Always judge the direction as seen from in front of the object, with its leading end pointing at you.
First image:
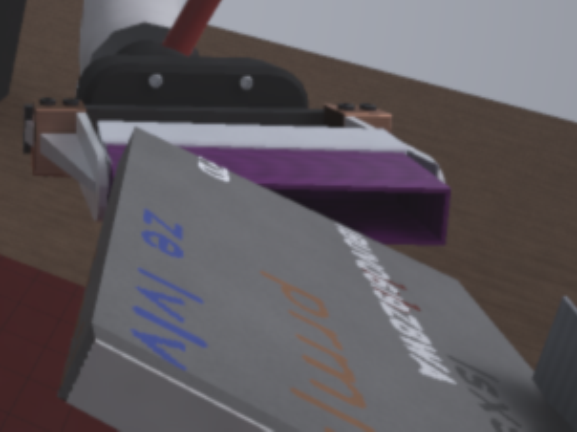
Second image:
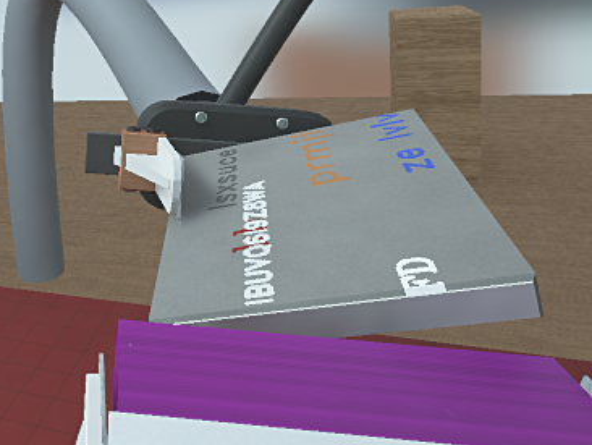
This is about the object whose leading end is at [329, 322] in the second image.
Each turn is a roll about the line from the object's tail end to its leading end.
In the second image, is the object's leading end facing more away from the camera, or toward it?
Toward
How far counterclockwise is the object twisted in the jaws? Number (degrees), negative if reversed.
22
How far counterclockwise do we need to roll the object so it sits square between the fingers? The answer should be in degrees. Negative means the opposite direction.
-22
